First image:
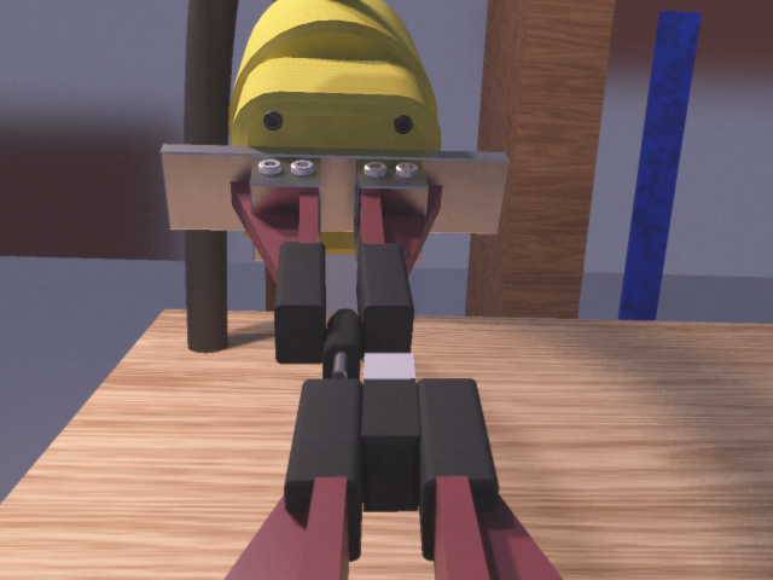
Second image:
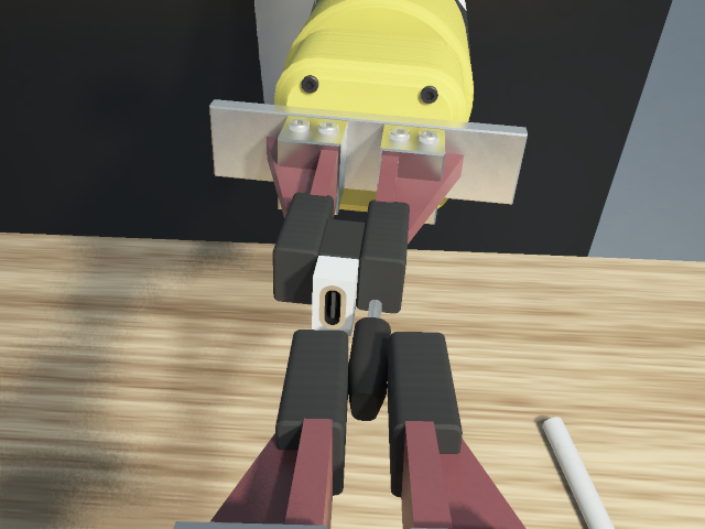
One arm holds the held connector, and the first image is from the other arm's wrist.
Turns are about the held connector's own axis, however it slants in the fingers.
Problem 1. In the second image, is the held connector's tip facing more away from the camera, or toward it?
Away
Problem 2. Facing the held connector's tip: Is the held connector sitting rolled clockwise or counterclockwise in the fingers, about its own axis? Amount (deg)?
0°
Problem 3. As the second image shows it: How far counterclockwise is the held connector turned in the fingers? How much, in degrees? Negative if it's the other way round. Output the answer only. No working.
0
